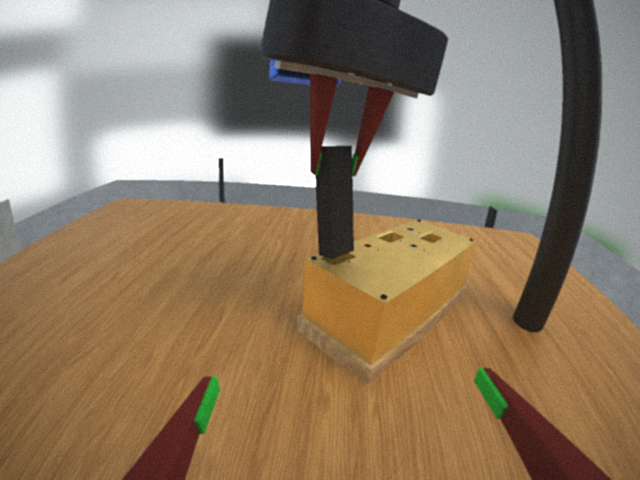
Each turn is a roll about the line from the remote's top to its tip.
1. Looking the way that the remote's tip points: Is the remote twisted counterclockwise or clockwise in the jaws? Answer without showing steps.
counterclockwise

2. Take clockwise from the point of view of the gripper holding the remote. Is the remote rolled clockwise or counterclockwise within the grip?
counterclockwise

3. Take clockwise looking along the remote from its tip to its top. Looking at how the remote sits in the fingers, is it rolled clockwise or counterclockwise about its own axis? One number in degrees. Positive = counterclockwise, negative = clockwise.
-16
